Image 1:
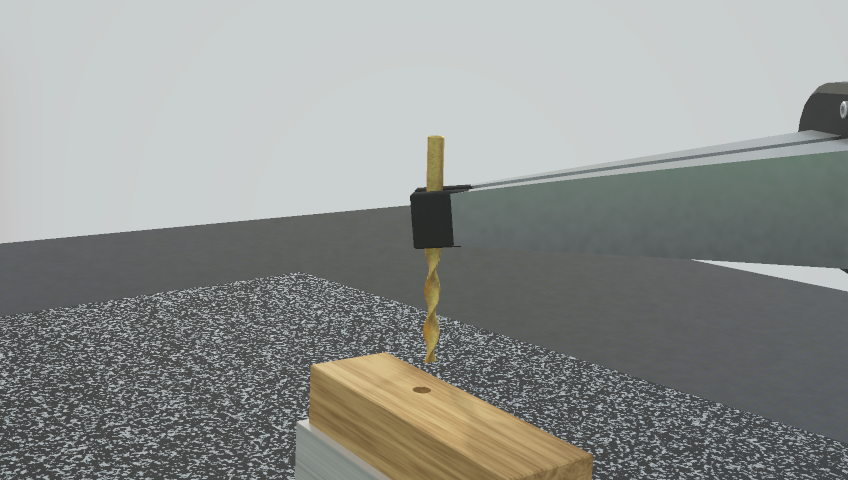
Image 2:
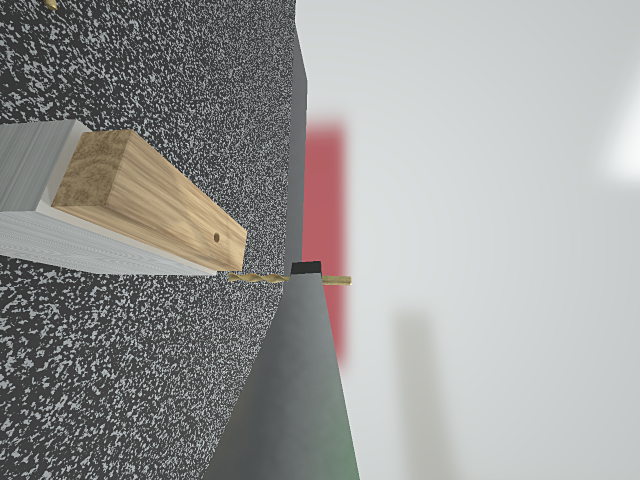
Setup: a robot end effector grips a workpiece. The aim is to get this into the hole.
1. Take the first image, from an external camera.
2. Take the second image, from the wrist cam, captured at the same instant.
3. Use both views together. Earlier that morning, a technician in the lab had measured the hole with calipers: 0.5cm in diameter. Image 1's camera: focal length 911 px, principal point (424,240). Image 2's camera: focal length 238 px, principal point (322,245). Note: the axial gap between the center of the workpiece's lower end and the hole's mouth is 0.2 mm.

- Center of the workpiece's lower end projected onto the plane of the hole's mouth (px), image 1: (430,361)
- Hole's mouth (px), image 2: (216,237)
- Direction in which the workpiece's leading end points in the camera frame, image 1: [-0.02, 0.99, 0.13]
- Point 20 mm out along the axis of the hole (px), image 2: (256,237)
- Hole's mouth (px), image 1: (421,390)
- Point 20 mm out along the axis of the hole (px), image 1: (425,317)
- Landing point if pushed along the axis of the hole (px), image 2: (229,276)
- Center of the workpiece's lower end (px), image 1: (430,361)

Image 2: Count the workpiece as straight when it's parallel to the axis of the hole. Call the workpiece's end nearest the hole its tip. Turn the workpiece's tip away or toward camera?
away

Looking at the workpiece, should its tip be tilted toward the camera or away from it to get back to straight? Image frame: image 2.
away

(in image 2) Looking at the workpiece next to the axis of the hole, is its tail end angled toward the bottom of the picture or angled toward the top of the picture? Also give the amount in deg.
Down, 1°

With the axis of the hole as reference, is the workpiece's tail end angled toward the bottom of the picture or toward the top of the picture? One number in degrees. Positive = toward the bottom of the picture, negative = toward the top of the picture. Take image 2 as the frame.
1

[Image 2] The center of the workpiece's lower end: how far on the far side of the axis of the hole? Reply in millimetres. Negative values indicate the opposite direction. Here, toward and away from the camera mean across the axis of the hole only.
13.0
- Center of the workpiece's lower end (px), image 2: (229,276)
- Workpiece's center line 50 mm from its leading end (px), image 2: (322,280)

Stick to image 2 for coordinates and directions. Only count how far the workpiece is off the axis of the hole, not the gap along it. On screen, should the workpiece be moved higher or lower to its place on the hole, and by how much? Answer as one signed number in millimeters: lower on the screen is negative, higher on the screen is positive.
+20.1 mm

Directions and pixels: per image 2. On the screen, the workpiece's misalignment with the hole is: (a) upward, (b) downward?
(b) downward

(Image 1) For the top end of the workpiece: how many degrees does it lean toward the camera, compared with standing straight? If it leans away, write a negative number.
-3°
